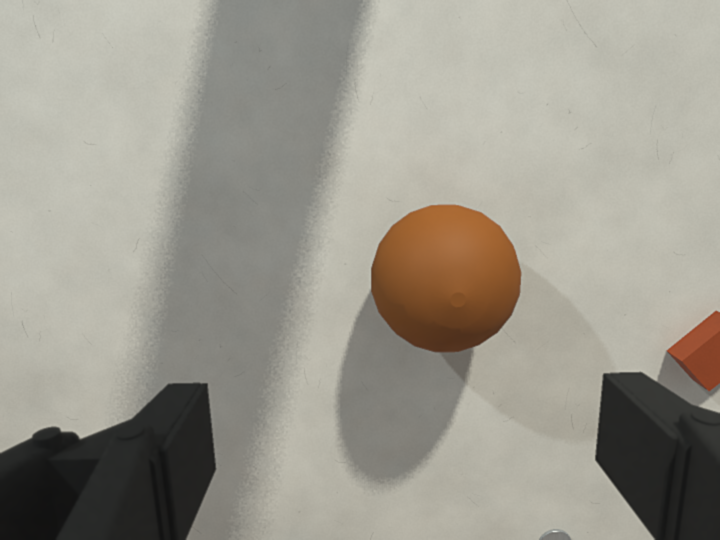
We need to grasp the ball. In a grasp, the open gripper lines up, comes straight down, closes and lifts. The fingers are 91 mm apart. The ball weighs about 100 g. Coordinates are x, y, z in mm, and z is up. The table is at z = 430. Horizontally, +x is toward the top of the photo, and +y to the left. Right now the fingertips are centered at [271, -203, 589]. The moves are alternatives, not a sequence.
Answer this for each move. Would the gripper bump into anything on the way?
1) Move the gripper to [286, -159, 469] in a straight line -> Yes.
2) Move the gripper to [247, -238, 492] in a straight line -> No.
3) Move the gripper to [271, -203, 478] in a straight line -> Yes.
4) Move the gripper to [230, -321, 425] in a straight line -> Yes.
